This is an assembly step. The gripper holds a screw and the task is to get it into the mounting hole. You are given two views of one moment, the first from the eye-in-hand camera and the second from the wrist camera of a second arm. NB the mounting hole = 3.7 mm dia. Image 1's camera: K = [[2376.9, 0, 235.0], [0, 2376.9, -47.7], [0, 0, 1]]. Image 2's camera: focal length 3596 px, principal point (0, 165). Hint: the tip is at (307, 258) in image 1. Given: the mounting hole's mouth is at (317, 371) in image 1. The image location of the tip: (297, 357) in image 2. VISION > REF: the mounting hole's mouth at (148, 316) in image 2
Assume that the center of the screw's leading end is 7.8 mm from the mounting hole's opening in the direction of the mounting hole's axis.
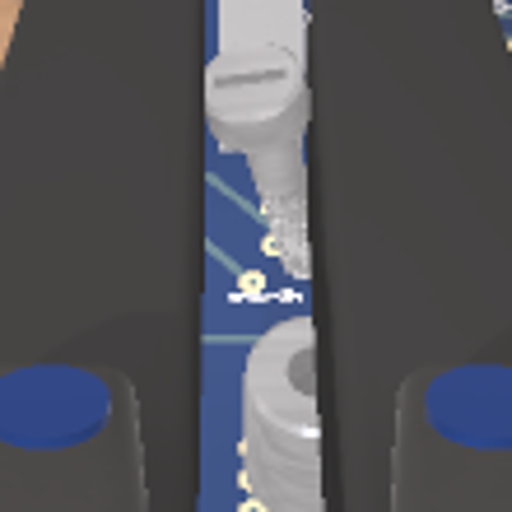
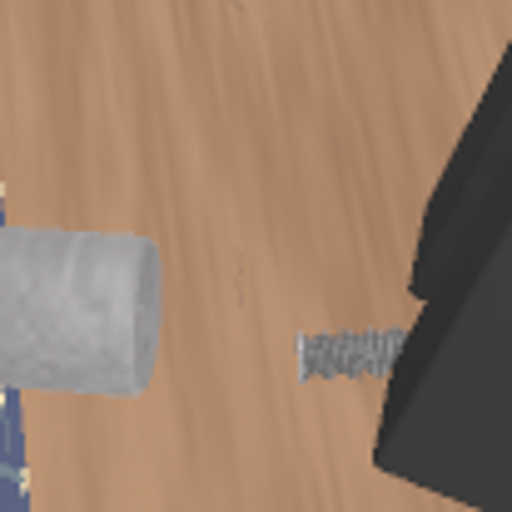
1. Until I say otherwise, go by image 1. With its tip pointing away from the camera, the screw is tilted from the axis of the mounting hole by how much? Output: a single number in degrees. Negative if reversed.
+1.3
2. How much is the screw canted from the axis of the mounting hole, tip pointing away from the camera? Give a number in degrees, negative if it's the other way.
+1.3
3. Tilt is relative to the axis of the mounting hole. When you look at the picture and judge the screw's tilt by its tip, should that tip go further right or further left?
The tip should go further left.
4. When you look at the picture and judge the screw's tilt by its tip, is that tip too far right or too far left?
The tip is too far right.
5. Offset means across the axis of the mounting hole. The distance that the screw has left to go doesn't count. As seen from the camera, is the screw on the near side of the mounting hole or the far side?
far
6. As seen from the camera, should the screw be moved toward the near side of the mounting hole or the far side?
near
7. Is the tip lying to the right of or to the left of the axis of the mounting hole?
Left
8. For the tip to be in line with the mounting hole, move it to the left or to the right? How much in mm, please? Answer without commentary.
Right, 0.9 mm
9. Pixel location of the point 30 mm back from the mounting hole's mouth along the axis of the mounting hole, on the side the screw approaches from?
(332, 39)
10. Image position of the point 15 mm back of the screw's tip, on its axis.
(255, 98)
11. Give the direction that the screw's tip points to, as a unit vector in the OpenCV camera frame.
[0.21, 0.67, 0.72]
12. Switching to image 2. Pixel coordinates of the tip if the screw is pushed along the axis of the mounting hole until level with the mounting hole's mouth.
(153, 346)
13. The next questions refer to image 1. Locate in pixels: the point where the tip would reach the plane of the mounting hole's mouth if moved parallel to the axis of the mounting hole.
(304, 335)
